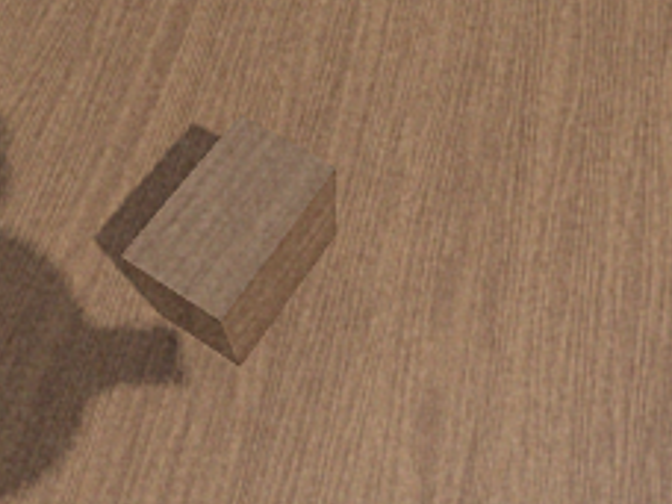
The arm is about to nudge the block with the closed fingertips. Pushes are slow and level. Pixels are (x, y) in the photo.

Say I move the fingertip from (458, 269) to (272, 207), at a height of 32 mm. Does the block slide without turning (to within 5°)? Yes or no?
No
